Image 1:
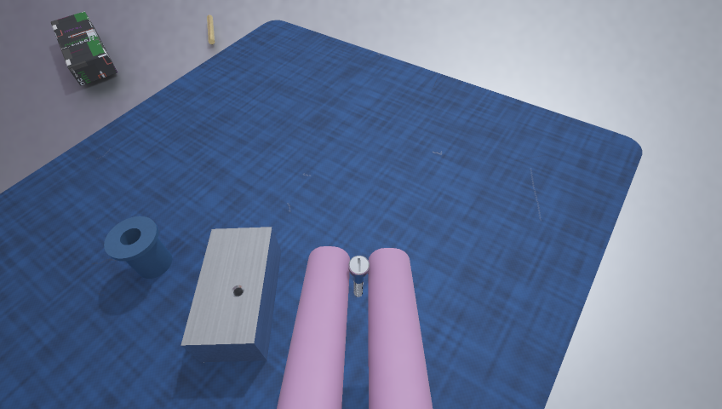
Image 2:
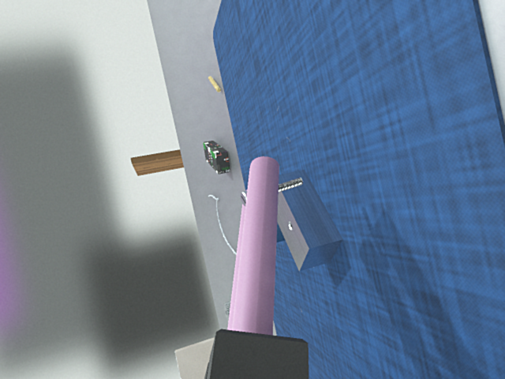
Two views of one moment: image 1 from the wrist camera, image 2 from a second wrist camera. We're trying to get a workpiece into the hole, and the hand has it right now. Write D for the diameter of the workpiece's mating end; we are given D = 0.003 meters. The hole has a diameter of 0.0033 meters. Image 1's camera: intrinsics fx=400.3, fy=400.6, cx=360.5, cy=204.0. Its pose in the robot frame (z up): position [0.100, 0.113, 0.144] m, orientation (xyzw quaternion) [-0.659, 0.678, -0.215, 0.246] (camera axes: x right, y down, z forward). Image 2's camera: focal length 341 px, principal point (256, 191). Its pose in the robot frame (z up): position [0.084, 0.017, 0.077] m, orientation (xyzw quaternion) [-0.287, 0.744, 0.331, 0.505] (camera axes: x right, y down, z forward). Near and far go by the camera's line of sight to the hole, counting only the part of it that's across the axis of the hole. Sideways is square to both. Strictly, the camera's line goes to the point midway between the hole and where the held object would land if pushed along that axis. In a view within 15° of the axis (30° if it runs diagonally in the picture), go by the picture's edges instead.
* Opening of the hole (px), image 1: (237, 291)
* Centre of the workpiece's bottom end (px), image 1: (358, 292)
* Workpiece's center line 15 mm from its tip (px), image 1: (358, 277)
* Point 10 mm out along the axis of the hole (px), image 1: (228, 277)
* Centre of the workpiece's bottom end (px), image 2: (300, 181)
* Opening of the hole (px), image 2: (290, 225)
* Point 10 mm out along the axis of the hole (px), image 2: (272, 230)
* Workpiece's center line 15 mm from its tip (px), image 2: (268, 191)
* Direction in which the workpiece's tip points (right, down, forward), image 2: [0.87, -0.28, 0.40]
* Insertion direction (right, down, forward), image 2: [0.94, -0.20, 0.27]
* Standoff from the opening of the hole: 5.3 mm
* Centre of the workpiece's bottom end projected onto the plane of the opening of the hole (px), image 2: (312, 178)
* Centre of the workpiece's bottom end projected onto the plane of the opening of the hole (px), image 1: (359, 299)

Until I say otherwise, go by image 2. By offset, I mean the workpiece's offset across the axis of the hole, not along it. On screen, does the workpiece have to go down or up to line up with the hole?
Down

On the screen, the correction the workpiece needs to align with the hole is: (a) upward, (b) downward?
(b) downward

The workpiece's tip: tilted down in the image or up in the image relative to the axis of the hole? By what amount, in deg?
6° up

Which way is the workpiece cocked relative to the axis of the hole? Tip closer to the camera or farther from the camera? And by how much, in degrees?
8° farther

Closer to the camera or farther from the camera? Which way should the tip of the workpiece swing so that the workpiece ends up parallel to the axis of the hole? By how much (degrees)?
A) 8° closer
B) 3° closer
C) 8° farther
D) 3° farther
A

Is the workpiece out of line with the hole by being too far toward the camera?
Yes

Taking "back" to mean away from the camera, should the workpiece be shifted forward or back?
back

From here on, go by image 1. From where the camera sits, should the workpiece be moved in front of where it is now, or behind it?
behind

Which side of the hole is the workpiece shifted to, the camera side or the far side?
The camera side, 21.8 mm.
